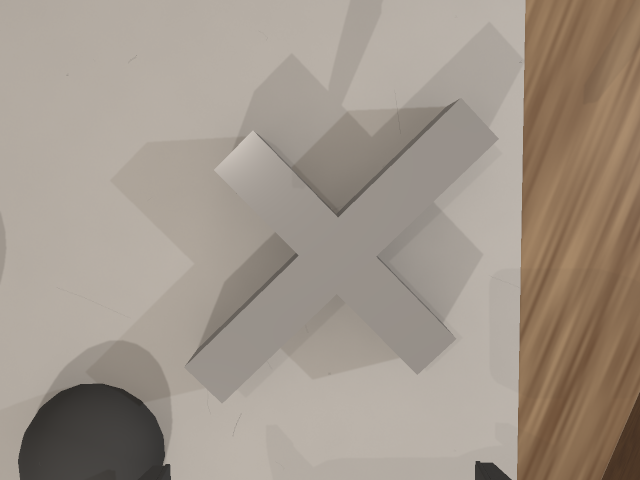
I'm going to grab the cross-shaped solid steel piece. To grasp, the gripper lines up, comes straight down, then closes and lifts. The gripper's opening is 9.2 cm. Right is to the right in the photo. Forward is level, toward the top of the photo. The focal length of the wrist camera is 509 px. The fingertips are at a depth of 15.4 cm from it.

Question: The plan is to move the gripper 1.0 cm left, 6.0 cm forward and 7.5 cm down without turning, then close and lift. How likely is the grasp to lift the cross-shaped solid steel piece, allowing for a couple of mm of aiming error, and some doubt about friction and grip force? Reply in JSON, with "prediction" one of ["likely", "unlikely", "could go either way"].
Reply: {"prediction": "likely"}

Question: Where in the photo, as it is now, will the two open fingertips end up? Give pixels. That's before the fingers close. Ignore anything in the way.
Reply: (192, 246) and (403, 244)

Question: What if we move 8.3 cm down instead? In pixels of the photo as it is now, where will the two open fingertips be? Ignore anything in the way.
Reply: (223, 371) and (420, 369)

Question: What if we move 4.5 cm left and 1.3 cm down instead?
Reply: (45, 451) and (326, 449)

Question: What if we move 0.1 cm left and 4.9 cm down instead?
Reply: (204, 403) and (435, 401)

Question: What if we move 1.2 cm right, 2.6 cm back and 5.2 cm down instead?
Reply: (238, 462) and (463, 460)

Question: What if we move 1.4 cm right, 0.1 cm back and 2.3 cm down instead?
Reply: (231, 440) and (496, 438)

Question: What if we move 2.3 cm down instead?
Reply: (190, 435) and (454, 433)
